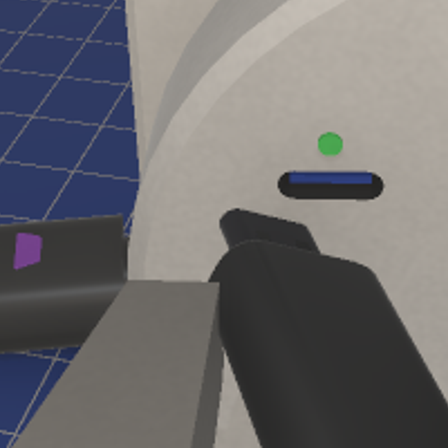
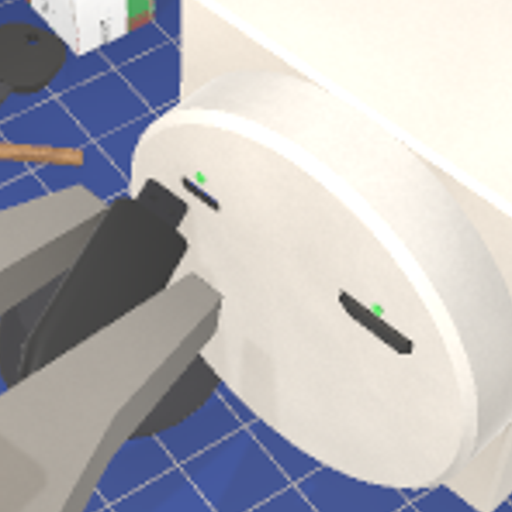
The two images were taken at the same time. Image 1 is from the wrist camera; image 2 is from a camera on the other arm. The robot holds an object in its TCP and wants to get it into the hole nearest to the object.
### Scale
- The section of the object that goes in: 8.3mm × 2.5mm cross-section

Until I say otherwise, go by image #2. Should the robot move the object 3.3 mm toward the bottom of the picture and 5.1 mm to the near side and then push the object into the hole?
Not yet. Tilt the object's rear end 17° toward the top of the picture and 10° to the far side, pivoting on its tip. Roll it 29° counterclockwise, as seen from its rear end. Then make that move, and guide it straight in.
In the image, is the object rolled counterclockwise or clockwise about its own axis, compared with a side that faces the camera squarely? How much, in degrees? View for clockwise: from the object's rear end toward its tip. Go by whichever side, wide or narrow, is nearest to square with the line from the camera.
Hard to tell from this view: probably between 33° clockwise and 1° clockwise. I'd look again from closer, or from another side.
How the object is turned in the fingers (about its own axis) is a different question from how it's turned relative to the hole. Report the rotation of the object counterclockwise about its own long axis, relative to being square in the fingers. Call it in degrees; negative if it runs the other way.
-29
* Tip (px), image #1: (263, 226)
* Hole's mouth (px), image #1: (330, 185)
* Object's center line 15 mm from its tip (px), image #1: (325, 359)
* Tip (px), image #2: (168, 193)
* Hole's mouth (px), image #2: (200, 194)
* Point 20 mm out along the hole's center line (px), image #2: (110, 264)
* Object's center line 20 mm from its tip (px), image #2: (114, 284)
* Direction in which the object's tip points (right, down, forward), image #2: [0.40, -0.76, 0.51]
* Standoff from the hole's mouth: 1.9 mm
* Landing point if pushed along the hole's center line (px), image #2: (176, 187)
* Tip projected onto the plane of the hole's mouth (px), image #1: (264, 211)
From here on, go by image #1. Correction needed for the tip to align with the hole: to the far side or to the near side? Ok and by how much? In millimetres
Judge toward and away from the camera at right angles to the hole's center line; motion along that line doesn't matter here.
Near side, 3.1 mm
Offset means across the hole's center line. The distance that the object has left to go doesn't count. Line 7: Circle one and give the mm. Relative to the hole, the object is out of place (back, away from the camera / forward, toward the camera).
Back, away from the camera, 3.1 mm
